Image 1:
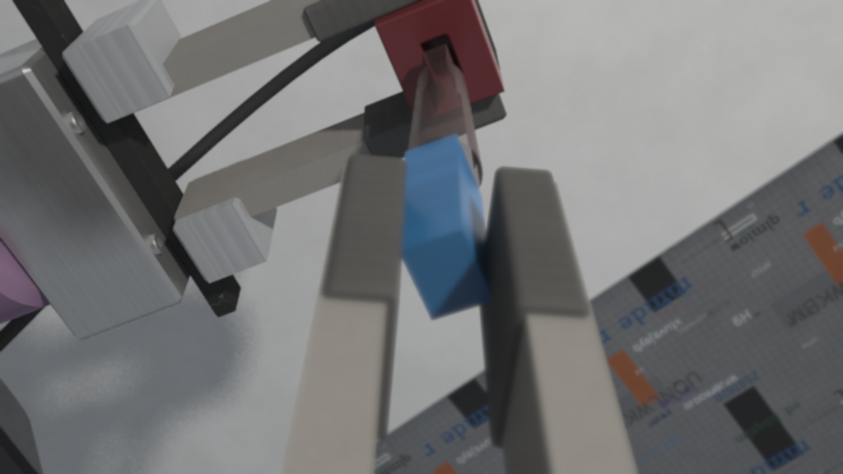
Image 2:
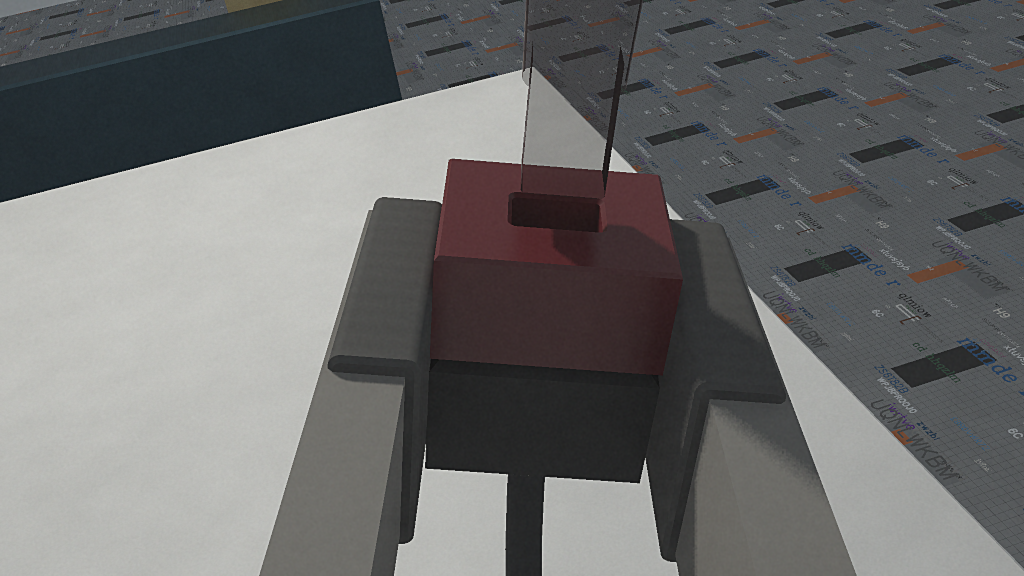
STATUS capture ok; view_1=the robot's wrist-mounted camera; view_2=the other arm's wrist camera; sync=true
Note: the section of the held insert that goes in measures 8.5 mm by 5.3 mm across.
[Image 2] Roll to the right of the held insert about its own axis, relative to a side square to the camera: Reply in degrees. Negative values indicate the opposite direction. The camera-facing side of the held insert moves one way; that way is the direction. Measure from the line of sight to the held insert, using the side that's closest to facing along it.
5

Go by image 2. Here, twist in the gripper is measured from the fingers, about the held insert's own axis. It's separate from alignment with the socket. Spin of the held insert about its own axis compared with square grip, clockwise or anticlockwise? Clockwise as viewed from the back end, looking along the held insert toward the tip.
anticlockwise

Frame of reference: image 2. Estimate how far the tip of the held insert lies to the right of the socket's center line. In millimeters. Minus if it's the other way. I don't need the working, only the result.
0.1

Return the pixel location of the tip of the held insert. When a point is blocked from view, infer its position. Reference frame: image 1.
(441, 65)

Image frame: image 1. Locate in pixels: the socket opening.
(441, 59)

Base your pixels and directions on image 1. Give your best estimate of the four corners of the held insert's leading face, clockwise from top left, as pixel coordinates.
(423, 52), (445, 44), (458, 78), (436, 86)

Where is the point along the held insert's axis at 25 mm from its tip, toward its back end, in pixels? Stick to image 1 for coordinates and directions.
(442, 111)

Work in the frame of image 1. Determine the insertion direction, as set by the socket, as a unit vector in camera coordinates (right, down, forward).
[0.01, -0.52, 0.85]

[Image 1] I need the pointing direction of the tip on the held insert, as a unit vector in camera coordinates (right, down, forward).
[0.01, -0.52, 0.85]

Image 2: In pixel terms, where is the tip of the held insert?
(561, 184)

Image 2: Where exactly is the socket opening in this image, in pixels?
(557, 211)

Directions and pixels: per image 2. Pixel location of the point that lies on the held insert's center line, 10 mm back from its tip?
(572, 93)

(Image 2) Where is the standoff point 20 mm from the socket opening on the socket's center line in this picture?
(579, 26)

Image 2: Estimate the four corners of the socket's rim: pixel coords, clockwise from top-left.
(512, 193), (600, 200), (603, 230), (511, 223)

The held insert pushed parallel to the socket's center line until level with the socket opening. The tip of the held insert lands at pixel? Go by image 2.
(558, 212)

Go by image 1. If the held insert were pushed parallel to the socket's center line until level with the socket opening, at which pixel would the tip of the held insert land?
(440, 60)
